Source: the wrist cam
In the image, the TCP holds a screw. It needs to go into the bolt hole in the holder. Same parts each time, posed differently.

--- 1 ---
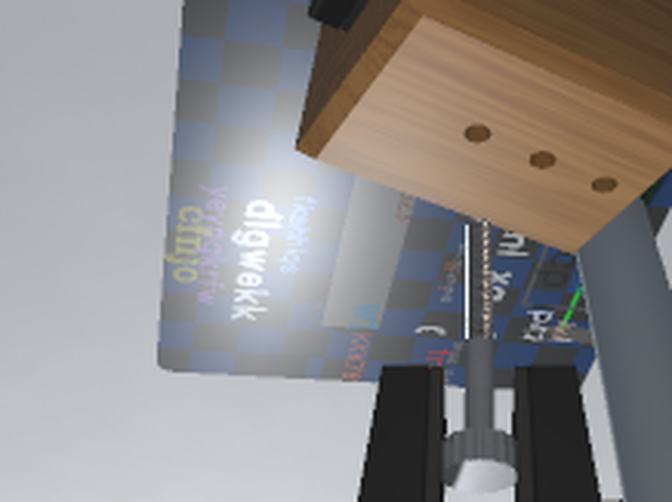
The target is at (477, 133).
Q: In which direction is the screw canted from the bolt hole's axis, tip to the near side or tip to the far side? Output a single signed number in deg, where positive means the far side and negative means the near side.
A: 0.0
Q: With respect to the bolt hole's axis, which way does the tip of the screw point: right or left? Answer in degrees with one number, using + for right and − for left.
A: 0.0
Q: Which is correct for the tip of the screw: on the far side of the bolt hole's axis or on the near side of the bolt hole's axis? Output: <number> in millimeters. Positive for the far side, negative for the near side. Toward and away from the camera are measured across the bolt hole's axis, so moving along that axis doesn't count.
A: 0.0
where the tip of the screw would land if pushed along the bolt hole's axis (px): (478, 133)

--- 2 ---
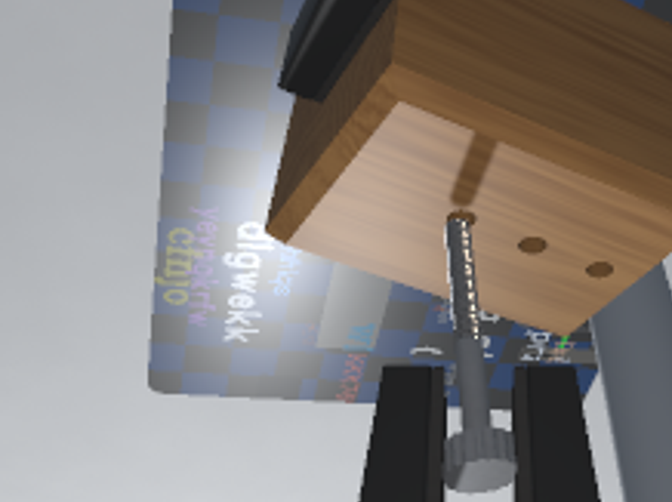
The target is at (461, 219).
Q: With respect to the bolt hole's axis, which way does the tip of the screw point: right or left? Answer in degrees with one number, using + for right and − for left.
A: -5.8
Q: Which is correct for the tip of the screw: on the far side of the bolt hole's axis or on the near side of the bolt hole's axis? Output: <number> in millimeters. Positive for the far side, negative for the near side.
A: -1.2
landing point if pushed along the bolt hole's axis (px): (457, 213)

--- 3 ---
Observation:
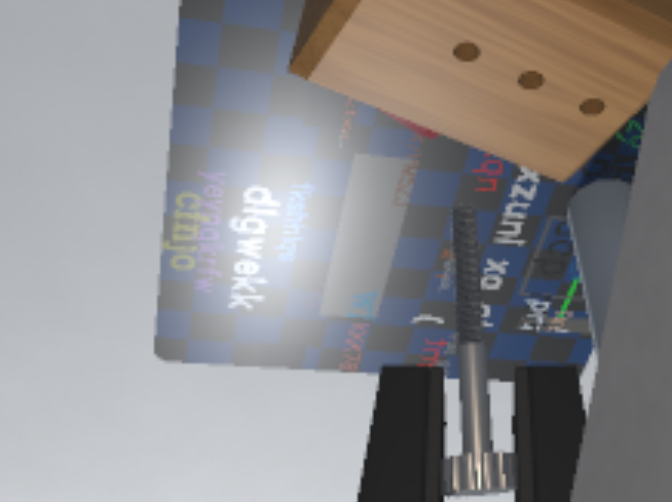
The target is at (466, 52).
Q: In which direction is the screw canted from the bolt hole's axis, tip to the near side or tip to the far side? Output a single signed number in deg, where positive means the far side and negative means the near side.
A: -16.8
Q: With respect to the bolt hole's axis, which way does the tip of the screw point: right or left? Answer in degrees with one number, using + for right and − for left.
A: -4.0
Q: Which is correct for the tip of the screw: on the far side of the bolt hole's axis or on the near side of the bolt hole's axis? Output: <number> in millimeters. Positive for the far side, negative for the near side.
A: 2.4
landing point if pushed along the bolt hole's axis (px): (465, 65)

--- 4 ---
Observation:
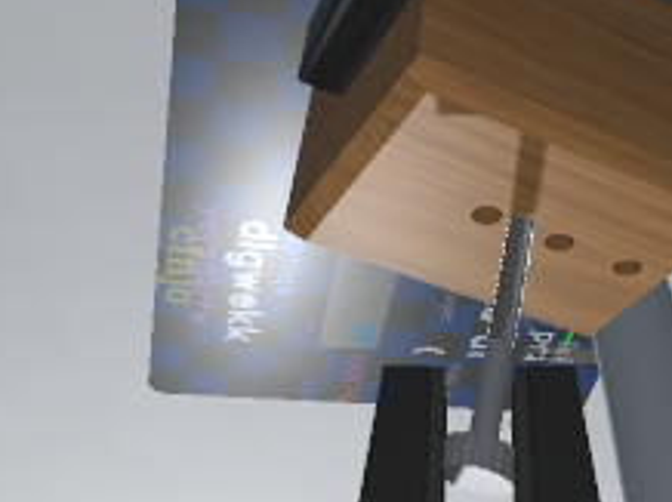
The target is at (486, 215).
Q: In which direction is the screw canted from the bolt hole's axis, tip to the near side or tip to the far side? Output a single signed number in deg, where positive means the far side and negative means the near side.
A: -4.3
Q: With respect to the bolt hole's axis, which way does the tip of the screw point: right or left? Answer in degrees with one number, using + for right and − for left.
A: 11.6
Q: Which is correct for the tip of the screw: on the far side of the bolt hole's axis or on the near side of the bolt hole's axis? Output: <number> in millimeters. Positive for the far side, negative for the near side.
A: 0.2
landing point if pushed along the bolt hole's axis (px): (521, 215)

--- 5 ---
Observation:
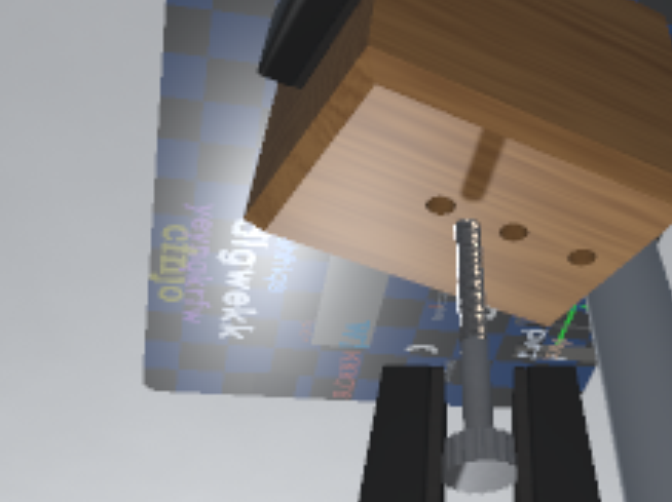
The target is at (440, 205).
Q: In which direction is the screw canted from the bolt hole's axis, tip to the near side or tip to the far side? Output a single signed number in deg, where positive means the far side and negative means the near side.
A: 0.0
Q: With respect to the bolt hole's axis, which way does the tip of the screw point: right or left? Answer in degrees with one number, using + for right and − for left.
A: -3.2
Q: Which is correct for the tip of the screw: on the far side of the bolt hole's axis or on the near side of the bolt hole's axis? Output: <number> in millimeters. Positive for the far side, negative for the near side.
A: 0.7
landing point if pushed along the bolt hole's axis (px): (467, 210)
